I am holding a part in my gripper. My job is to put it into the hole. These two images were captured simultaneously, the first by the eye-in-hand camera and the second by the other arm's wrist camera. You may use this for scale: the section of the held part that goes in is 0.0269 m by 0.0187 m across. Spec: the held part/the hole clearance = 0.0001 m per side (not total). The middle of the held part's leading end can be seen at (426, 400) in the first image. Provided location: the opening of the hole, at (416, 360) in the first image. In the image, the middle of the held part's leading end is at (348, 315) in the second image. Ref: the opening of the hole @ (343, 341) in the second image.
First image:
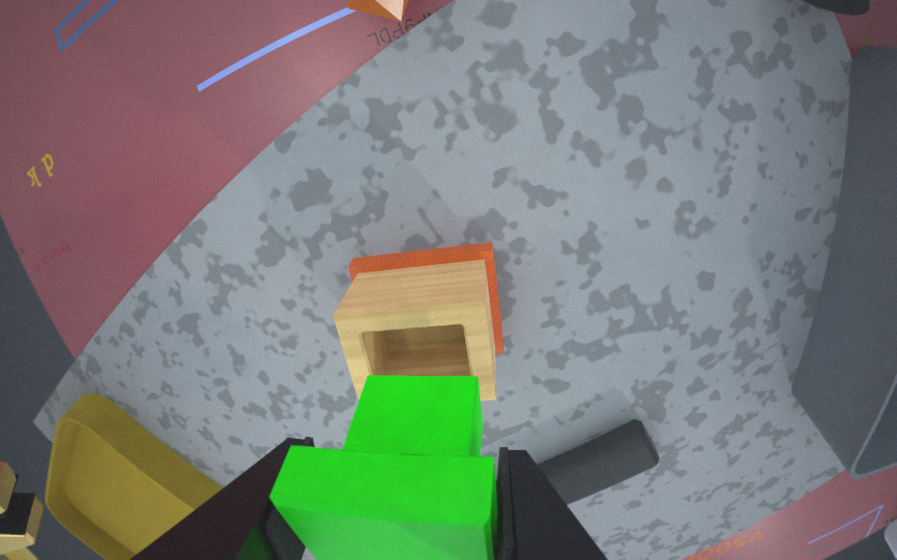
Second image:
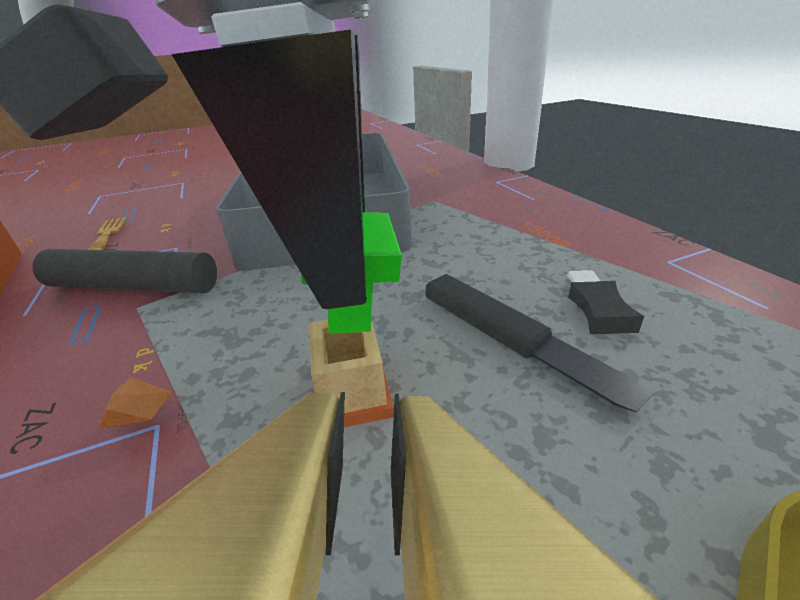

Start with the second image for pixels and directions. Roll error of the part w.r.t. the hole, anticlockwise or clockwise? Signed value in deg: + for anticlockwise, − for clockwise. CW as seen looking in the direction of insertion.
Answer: -3
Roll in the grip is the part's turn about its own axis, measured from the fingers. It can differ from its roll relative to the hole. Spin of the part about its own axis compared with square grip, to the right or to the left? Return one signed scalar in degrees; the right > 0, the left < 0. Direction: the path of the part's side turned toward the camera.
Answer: 5
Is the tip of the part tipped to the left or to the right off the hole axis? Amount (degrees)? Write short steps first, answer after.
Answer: Tip at (348, 315)
10 mm back along its center line: (348, 297)
If it were straight, that would be at (345, 297)
The difference has a component of 2.8 px to the right
At about 2.22 px/mm, that's 2.8 / 2.22 = 1.3 mm
Its tail end leans asin(1.3 / 10) = 7° that way, so its tip points to the left
Final answer: Left, 7 degrees
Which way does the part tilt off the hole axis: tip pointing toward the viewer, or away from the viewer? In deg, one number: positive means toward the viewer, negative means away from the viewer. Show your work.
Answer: If it were straight, the part would be seen about 55° from end-on
It's seen about 52° from end-on
Its tail end leans 55 - 52 = 3° toward the viewer, so its tip points away from the viewer
Final answer: -3
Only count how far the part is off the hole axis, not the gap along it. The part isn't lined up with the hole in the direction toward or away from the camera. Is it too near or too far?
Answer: Too far
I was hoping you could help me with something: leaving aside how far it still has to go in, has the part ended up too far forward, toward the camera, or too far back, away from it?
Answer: back
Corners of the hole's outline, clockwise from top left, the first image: (360, 333), (462, 325), (471, 384), (376, 390)
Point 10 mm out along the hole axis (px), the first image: (411, 382)
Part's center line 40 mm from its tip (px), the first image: (397, 545)
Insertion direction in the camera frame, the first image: [0.07, -0.42, 0.91]
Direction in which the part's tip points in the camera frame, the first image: [0.11, -0.54, 0.84]
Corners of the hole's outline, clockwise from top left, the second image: (321, 327), (359, 321), (366, 356), (324, 363)
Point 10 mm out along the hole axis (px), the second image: (340, 324)
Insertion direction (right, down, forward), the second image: [0.06, 0.83, 0.55]
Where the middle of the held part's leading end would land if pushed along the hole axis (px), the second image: (351, 335)
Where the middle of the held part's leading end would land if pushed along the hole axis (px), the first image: (431, 372)
